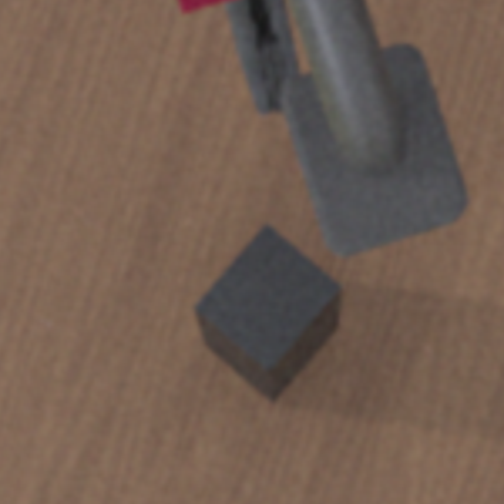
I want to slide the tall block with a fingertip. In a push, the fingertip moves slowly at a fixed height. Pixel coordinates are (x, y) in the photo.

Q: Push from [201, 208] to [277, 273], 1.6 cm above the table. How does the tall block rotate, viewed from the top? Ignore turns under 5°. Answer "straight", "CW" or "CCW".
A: CW
